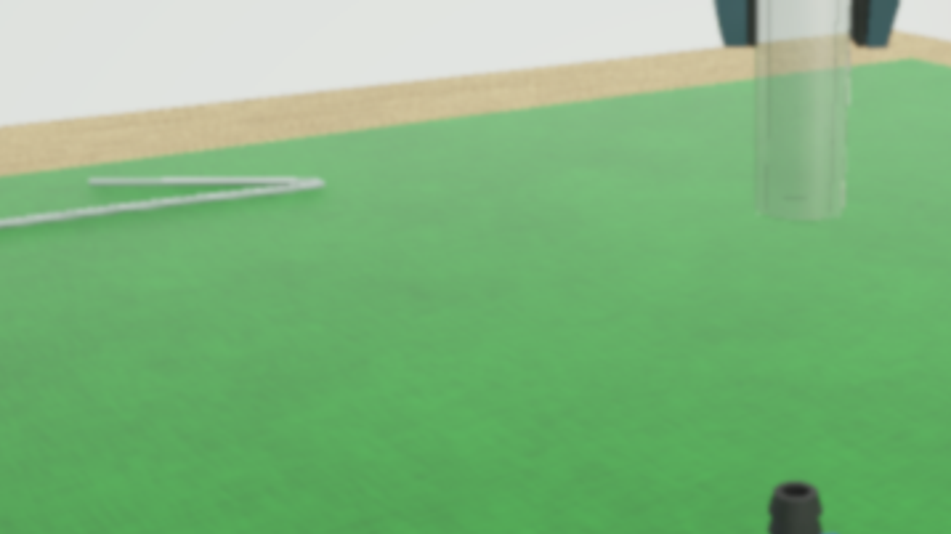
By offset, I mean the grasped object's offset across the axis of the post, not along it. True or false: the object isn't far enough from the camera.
False
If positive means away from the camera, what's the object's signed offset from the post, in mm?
+11.7 mm
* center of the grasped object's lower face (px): (799, 209)
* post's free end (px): (795, 490)
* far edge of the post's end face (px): (795, 480)
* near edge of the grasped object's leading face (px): (798, 222)
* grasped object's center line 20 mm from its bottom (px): (801, 102)
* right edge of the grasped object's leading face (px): (843, 210)
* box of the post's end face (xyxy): [773, 480, 817, 501]
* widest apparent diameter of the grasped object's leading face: 89 px
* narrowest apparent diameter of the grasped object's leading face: 24 px
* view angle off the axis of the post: 63°
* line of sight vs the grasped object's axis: 75°
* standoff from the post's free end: 56.5 mm
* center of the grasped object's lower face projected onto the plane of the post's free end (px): (794, 467)
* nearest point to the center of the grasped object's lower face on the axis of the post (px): (801, 226)
